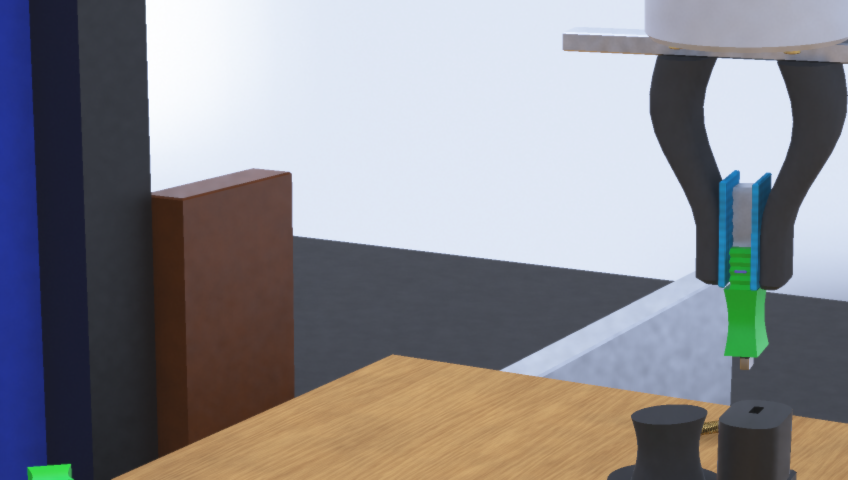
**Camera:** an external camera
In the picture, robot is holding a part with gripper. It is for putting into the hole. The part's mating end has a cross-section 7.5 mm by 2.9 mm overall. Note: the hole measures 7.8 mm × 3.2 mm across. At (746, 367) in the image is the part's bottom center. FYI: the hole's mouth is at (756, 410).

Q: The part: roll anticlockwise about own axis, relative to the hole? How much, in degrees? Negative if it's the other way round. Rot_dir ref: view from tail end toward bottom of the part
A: 3

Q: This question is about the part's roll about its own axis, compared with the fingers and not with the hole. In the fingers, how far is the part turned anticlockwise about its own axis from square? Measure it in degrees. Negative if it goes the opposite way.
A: 3

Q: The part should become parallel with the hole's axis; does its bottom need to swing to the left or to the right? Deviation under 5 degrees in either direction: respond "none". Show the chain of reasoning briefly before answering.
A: Bottom at (746, 367)
50 mm back along its center line: (746, 209)
If it were straight, that would be at (753, 209)
The difference has a component of 6.9 px to the left
At about 3.31 px/mm, that's 6.9 / 3.31 = 2.1 mm
Its tail end leans asin(2.1 / 50) = 2° that way, so its bottom points to the right
Answer: none

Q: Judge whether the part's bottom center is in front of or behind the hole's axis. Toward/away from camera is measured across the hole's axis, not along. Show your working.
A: Bottom at (746, 367), hole at (756, 410)
Gap along the axis ≈ 11.3 mm
Pushed straight in, it lands at (745, 402)
Its miss has a component of 7.4 px away from the viewer
Scale that way ≈ 0.91 px/mm
Offset = 7.4 / 0.91 = 8.1 mm
Answer: behind

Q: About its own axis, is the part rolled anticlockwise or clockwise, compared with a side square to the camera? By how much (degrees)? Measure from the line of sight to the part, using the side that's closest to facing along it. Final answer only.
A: clockwise, 11 degrees

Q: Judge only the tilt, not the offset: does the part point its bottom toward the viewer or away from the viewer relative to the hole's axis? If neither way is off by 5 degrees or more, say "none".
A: none
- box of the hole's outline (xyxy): [748, 406, 764, 414]
